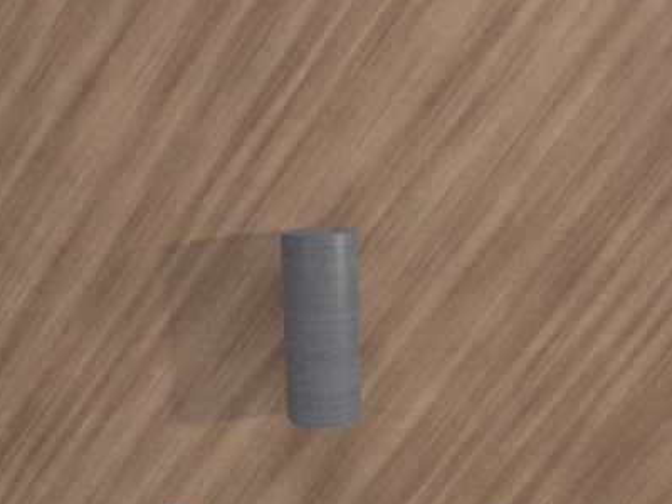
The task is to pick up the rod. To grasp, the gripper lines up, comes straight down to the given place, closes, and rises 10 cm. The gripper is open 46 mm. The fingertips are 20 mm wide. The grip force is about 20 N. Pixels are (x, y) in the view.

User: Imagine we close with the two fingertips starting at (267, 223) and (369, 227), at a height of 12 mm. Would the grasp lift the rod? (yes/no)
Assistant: yes
